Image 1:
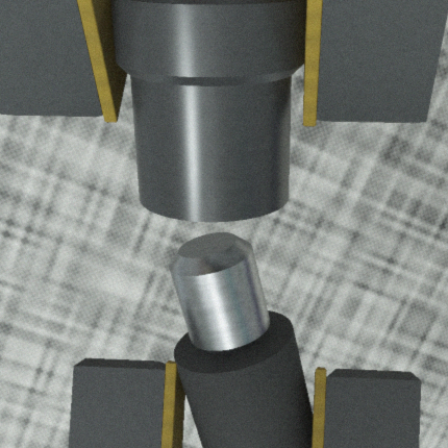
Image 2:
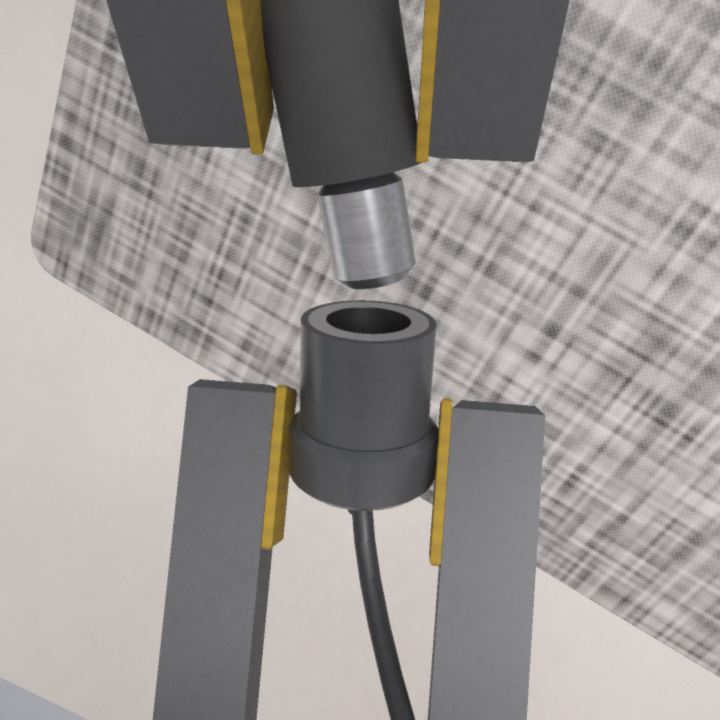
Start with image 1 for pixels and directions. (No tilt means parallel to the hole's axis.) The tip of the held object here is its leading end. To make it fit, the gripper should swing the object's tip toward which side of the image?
Right

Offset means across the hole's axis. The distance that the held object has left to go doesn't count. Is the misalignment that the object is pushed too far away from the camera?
No

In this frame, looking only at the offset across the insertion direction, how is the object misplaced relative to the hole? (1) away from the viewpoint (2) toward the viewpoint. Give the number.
2

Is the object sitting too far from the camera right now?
No

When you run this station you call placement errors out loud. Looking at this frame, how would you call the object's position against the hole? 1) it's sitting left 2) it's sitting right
1
